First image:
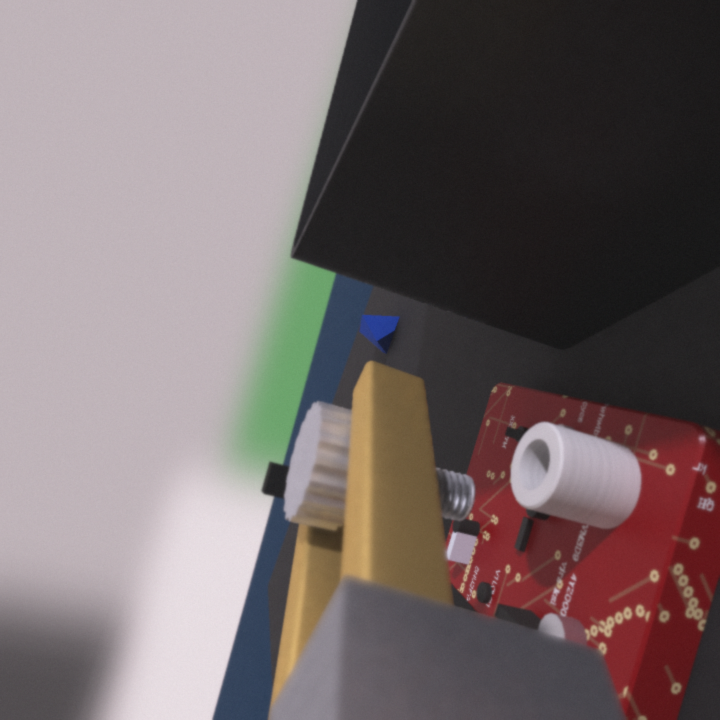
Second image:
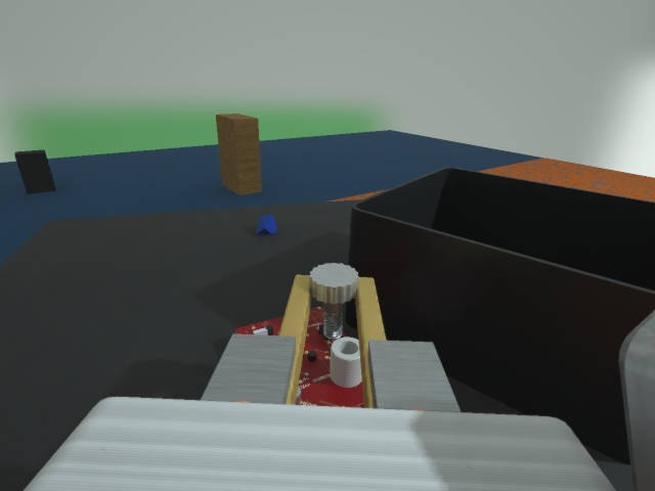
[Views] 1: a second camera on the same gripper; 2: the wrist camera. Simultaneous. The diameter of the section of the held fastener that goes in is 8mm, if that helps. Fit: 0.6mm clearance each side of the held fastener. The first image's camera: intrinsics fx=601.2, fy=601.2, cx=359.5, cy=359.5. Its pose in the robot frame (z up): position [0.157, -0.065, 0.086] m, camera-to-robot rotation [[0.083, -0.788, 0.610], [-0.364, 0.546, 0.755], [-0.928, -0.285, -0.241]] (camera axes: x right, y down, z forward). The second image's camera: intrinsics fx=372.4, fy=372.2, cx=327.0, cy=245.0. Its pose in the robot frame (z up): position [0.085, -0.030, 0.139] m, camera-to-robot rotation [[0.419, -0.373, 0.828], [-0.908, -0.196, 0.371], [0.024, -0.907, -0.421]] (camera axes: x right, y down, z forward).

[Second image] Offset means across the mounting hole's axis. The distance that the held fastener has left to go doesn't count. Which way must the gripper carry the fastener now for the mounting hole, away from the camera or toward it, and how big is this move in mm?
Away from the camera, 5.4 mm.
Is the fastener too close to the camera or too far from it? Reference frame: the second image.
Too close
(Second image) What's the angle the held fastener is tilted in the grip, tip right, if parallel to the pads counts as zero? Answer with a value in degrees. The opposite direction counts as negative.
+1
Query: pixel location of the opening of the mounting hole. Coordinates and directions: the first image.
[534, 464]
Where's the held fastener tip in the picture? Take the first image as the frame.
[464, 498]
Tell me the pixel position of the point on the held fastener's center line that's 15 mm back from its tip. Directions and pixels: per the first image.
[383, 479]
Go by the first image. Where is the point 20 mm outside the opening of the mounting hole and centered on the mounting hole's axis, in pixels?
[432, 435]
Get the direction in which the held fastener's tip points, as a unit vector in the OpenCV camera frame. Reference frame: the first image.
[0.93, 0.27, 0.24]
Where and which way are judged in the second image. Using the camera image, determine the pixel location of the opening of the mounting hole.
[348, 347]
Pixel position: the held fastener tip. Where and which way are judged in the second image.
[333, 333]
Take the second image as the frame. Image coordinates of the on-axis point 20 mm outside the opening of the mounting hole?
[350, 310]
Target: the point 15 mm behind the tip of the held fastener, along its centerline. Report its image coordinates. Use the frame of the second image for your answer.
[333, 304]
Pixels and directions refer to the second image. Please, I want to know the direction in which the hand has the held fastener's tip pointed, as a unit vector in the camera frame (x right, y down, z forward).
[-0.01, 0.90, 0.43]
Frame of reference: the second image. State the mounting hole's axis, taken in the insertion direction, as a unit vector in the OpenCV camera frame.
[-0.02, 0.91, 0.42]
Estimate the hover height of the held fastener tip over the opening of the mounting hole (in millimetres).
11.6
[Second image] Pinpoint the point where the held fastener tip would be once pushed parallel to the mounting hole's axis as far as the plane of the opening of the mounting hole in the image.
[332, 354]
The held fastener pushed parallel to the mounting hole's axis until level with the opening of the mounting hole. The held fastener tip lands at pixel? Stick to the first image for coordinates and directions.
[523, 513]
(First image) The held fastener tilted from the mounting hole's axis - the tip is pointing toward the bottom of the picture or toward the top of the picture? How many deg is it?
1 degree up
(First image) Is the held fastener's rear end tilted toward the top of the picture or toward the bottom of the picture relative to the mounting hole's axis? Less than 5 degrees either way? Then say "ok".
ok
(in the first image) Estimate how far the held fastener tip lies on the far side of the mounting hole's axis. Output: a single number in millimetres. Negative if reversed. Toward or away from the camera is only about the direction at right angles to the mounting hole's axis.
-0.1
